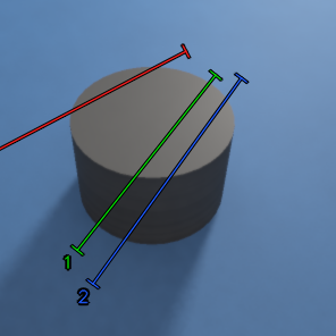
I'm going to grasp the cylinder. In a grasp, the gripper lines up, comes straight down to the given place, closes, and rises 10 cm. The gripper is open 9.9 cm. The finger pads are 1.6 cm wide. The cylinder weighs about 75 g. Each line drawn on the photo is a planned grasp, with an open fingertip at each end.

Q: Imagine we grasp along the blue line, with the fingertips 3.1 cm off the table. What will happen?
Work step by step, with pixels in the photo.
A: Open fingertips: (93, 283) and (241, 78)
Way in: clear.
The fingers overlap it by 0.4 cm from their tips.
Width at the pads: 5.1 cm
Once gripped, the pads press on it about 20° from head-on.
Weight: about 75 g
Center of mass: (151, 152), 1.6 cm horizontally from the middle of where it's gripped
The pads can hold that.
Answer: It's held firmly, and lifts cleanly.
